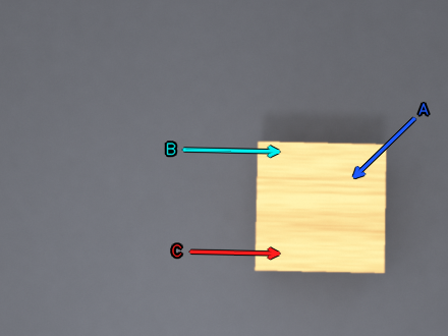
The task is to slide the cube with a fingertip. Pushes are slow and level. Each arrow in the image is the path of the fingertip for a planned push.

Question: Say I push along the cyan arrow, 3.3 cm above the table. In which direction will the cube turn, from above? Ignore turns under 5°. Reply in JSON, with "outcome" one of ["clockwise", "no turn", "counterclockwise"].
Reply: {"outcome": "clockwise"}
